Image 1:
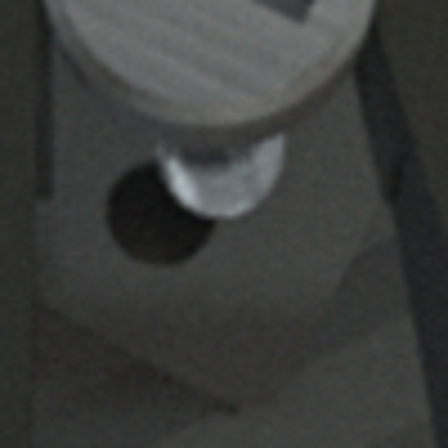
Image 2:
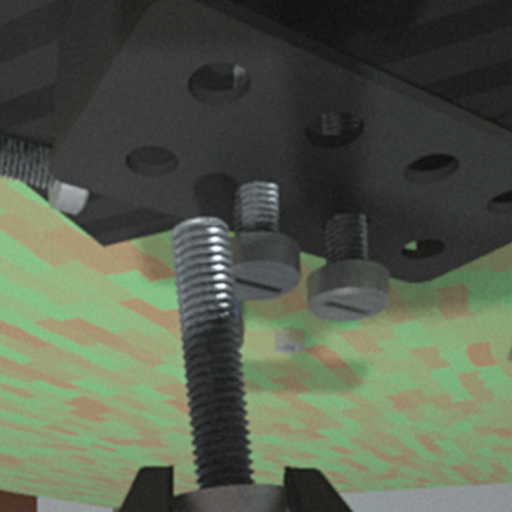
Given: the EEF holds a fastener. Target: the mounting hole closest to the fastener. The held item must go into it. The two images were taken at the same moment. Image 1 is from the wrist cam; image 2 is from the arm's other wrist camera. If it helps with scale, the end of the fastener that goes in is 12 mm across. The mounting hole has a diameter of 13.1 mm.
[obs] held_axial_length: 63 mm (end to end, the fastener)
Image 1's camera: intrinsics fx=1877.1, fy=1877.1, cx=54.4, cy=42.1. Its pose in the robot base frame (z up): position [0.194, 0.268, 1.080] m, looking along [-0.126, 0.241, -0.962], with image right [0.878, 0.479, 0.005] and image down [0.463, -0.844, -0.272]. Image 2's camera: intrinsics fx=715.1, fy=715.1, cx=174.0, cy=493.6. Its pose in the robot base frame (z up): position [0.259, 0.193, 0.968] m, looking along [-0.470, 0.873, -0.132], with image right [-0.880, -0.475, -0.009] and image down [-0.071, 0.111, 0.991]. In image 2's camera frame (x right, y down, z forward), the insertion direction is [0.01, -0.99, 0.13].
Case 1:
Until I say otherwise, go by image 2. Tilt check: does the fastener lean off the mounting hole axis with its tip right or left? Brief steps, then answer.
Tip at (199, 230)
50 mm back along its center line: (224, 474)
If it were straight, that would be at (198, 474)
The difference has a component of 26.5 px right
At about 5.19 px/mm, that's 26.5 / 5.19 = 5.1 mm
Its rear end leans asin(5.1 / 50) = 6° that way, so its tip points left
Final answer: Left

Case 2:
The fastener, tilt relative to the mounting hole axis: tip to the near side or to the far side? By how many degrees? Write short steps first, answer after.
If it were straight, the fastener would be seen about 62° from end-on
It's seen about 63° from end-on
Its rear end leans 63 - 62 = 1° to the far side, so its tip points to the near side
Final answer: Near side, 1°

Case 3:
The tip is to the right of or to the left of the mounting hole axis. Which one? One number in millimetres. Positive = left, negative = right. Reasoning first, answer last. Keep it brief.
Tip at (199, 230), mounting hole at (219, 84)
Gap along the axis ≈ 32.7 mm
Pushed straight in, it lands at (200, 82)
Its miss has a component of 19.0 px left
Scale that way ≈ 4.8 px/mm
Offset = 19.0 / 4.8 = 4.0 mm
Final answer: +4.0

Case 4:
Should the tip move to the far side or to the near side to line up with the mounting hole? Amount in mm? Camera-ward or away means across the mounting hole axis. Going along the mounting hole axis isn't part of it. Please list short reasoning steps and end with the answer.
Tip at (199, 230), mounting hole at (219, 84)
Gap along the axis ≈ 32.7 mm
Pushed straight in, it lands at (200, 82)
Its miss has a component of 3.0 px to the near side
Scale that way ≈ 3.36 px/mm
Offset = 3.0 / 3.36 = 0.9 mm
Final answer: Far side, 0.9 mm
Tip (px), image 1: (220, 158)
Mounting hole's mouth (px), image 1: (160, 211)
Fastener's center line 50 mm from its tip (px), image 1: (211, 12)
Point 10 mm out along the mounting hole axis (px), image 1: (166, 194)
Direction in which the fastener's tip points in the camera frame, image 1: [0.10, 0.27, 0.96]
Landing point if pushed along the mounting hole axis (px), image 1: (195, 217)

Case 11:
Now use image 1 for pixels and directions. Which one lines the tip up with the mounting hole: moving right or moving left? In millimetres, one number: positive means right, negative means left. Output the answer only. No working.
-4.0

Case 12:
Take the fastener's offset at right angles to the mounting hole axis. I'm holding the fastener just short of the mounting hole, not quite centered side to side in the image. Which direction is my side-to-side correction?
Leftward.
